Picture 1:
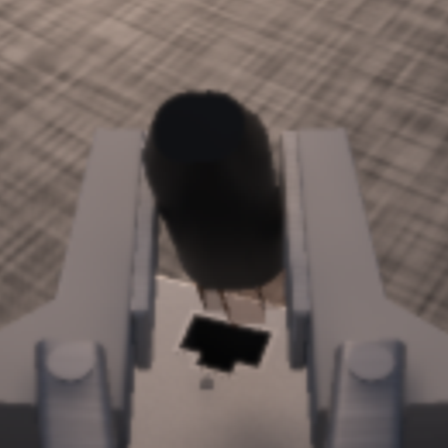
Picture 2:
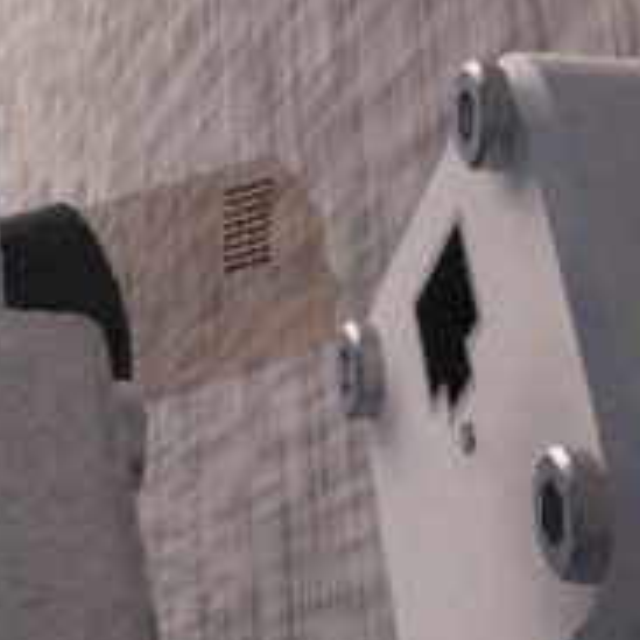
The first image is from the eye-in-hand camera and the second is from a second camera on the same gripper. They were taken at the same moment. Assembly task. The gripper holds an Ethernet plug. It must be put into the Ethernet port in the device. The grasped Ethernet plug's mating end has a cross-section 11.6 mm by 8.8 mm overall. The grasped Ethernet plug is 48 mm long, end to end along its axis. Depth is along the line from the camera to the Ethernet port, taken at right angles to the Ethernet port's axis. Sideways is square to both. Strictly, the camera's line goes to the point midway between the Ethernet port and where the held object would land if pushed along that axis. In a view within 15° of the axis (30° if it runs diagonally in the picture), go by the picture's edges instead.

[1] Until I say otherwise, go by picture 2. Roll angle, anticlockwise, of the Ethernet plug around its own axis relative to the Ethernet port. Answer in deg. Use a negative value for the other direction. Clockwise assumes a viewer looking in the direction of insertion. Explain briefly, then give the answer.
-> Across its tip, its midline runs from (269, 207) to (331, 297)
Matched to the Ethernet port, that would run from (271, 194) to (329, 310)
So it's rolled about 18° anticlockwise
So: 18
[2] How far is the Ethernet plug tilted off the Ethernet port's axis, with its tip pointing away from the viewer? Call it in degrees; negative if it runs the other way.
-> 8
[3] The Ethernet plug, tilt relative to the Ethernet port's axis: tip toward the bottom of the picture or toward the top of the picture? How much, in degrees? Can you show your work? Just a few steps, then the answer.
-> Tip at (299, 251)
10 mm back along its center line: (165, 290)
If it were straight, that would be at (153, 242)
The difference has a component of 47.5 px toward the bottom of the picture
At about 15.85 px/mm, that's 47.5 / 15.85 = 3.0 mm
Its rear end leans asin(3.0 / 10) = 17° that way, so its tip points toward the top of the picture
So: Up, 17 degrees
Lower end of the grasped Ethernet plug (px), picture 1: (247, 289)
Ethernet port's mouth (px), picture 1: (225, 340)
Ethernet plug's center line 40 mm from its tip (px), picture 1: (208, 161)
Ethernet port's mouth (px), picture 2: (445, 311)
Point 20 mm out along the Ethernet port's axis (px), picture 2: (154, 294)
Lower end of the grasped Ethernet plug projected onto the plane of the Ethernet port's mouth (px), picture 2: (447, 260)
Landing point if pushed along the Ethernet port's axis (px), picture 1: (246, 331)
